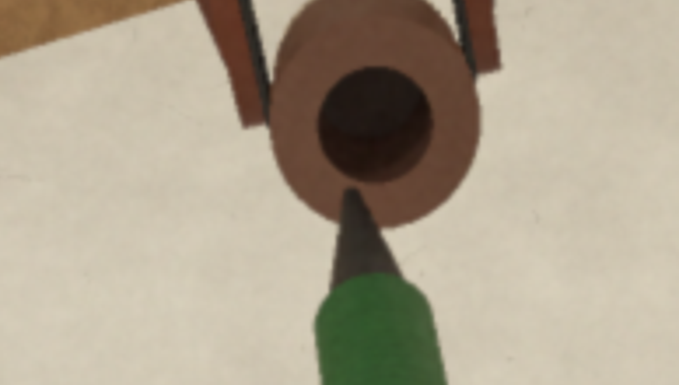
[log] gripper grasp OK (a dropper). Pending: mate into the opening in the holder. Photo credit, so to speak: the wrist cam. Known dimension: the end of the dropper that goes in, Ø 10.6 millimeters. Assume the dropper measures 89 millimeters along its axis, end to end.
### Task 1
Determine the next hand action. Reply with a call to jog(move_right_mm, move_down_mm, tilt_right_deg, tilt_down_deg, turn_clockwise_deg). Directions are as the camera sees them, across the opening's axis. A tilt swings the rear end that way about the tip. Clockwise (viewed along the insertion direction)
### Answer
jog(3.1, -5.3, -4, -17, 0)
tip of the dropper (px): [351, 194]
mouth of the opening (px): [375, 125]
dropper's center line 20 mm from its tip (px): [367, 288]
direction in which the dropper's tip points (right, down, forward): [-0.06, -0.69, 0.72]
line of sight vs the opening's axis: 12°
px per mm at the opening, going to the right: 8.0
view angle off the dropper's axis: 31°
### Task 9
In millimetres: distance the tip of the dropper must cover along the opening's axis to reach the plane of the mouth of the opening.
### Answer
Hard to tell when looking along the axis: roughly 9 to 34 mm. A look from the side would settle it.
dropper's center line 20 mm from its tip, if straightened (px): [355, 240]
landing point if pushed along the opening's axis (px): [349, 168]
